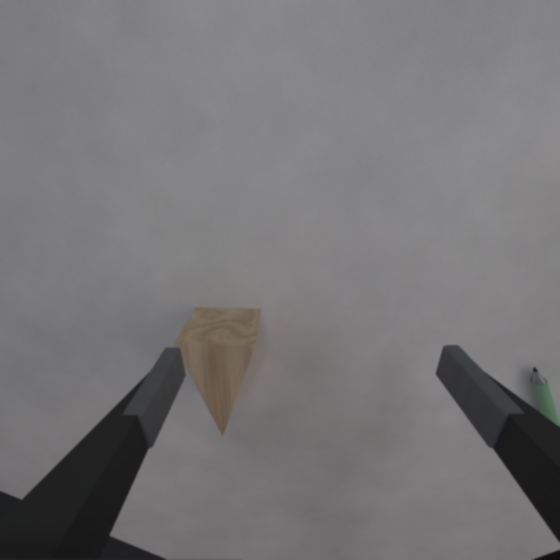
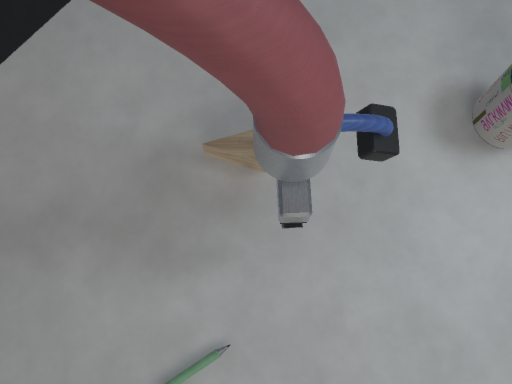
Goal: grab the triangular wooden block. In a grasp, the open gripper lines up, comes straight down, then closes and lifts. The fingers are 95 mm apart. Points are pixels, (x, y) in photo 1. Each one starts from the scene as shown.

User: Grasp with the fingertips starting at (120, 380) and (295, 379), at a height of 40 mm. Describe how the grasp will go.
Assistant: A finger catches its edge, and pushes it aside.

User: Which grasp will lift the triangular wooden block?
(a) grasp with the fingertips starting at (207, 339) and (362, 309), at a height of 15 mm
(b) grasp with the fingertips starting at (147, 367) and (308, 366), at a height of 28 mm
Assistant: (b)

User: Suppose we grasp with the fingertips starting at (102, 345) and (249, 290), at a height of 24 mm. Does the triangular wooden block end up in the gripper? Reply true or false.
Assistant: false

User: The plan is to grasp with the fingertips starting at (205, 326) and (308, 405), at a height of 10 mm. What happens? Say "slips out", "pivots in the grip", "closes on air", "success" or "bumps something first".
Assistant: bumps something first

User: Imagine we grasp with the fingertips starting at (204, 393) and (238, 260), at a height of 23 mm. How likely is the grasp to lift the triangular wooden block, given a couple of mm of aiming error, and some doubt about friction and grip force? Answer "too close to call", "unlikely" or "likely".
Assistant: too close to call
